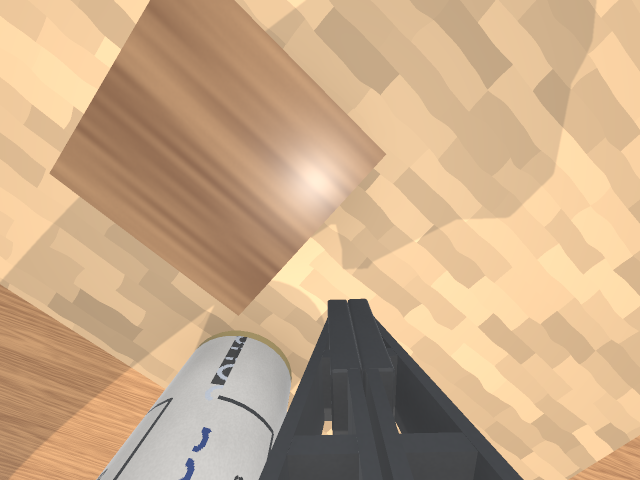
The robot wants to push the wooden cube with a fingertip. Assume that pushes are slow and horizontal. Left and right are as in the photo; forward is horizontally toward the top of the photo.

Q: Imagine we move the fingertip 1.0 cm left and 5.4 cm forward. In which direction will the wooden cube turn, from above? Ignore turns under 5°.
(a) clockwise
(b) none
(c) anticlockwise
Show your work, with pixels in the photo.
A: The push goes from (347, 323) to (321, 170).
In the photo, it goes mostly up.
The center of mass is at (251, 171). Projected to the push's height, it's at (235, 167).
The push's line passes right of the center of mass.
Pushing up, right of the center of mass, turns it counterclockwise.
Answer: c
